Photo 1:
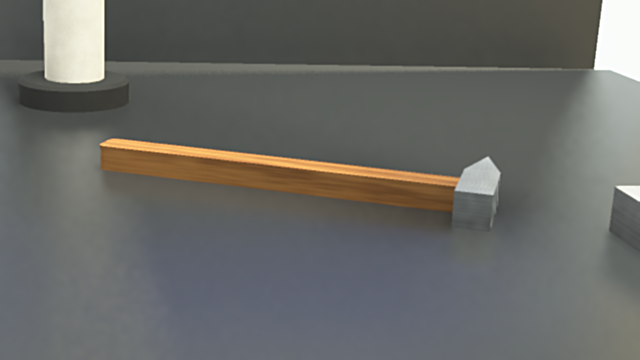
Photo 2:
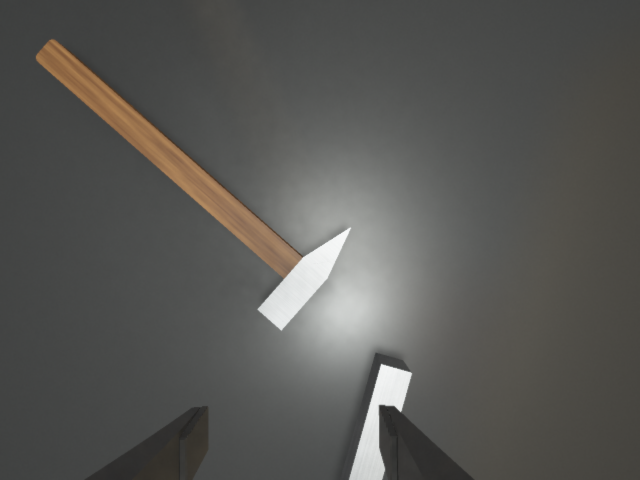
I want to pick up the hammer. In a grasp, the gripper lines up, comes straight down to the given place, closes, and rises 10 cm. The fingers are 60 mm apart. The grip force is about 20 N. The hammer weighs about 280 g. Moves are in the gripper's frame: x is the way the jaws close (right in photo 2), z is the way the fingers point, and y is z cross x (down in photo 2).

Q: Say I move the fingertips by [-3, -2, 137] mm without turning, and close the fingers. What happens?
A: It slips out as the fingers close.

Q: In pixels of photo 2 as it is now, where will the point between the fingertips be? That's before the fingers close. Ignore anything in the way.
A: [302, 328]

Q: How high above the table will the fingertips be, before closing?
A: 7 mm
